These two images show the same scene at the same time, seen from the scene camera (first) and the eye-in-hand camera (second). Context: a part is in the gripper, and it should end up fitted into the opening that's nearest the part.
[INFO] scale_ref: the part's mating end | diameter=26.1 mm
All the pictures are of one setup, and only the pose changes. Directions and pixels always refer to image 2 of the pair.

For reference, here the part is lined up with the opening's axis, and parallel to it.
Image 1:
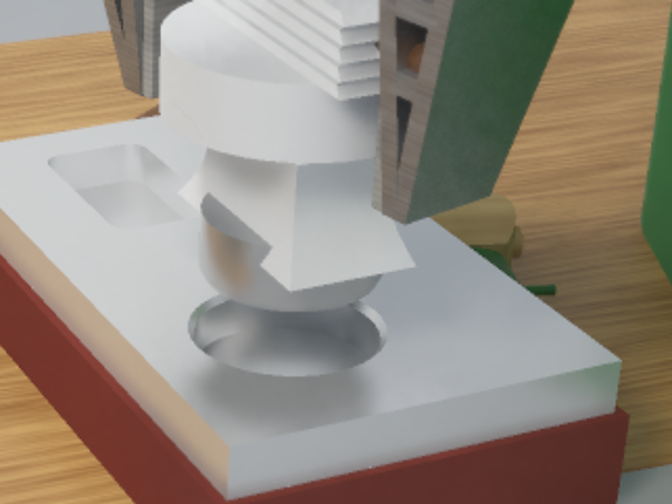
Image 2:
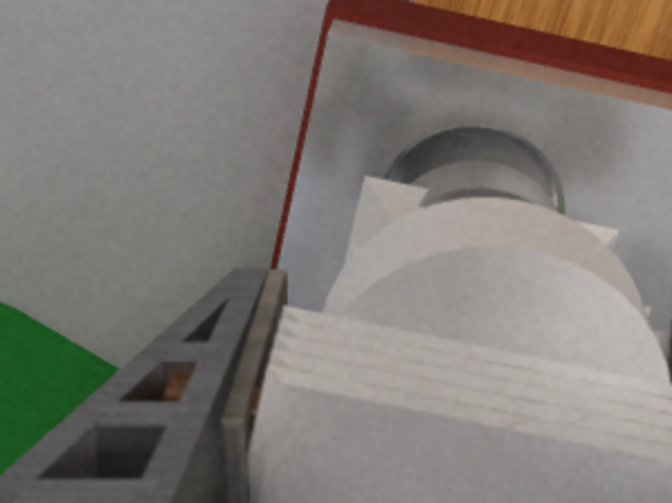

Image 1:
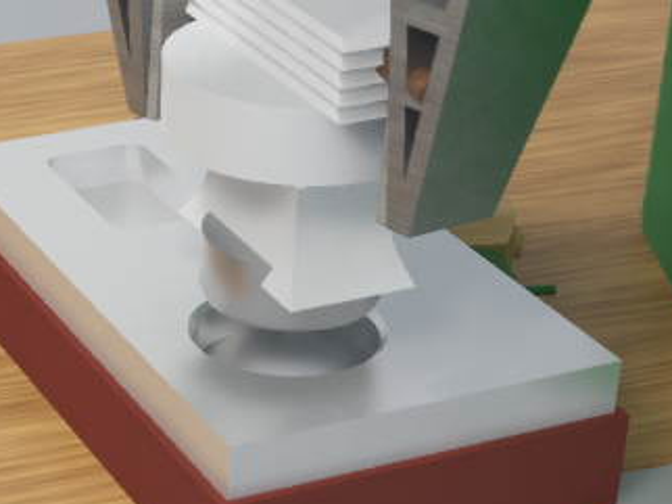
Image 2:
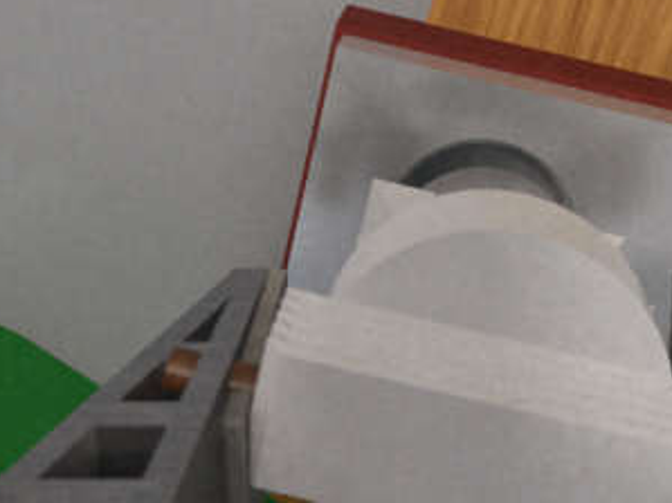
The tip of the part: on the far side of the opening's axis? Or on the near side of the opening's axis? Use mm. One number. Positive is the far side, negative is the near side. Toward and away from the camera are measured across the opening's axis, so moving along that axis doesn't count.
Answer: 0
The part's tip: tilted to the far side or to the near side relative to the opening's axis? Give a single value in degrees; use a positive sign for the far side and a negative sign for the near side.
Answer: 0

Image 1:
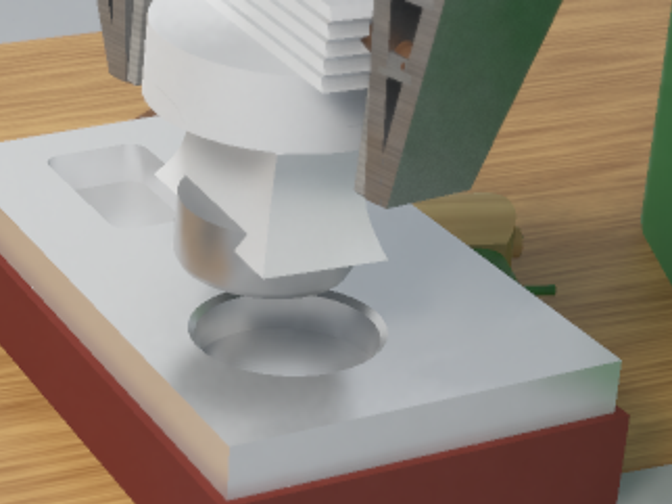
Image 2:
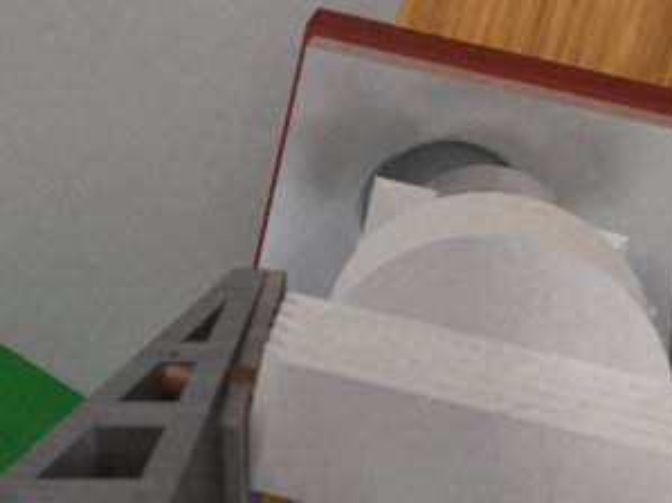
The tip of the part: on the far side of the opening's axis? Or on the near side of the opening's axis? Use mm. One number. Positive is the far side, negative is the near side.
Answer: 0
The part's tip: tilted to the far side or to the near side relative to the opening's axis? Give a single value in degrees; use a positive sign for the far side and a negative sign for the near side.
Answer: -2
